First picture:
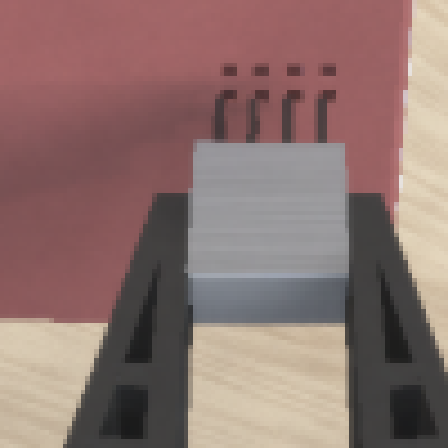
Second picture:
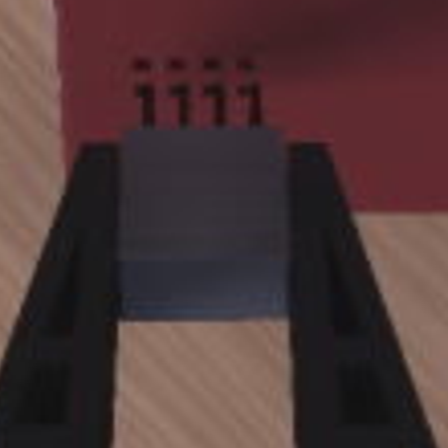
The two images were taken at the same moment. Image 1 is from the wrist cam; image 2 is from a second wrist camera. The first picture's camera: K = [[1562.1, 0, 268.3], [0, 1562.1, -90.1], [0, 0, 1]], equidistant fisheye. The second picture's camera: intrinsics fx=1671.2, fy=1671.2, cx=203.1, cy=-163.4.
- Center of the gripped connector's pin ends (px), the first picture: [270, 110]
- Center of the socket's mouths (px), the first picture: [277, 83]
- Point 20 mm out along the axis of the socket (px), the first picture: [277, 221]
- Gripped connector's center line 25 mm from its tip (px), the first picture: [268, 300]
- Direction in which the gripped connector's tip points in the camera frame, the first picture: [0.01, -0.62, 0.78]
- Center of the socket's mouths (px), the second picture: [194, 78]
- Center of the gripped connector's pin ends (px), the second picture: [201, 101]
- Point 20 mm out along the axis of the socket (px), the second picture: [194, 225]
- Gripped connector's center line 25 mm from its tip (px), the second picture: [204, 288]
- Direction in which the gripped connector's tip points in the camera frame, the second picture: [-0.01, -0.52, 0.86]
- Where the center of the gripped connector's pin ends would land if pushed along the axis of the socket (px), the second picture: [201, 75]
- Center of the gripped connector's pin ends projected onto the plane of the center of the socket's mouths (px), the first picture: [270, 86]

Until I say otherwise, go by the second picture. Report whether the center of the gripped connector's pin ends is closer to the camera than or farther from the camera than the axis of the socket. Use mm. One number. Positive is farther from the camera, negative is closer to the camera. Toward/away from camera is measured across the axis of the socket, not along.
-0.4
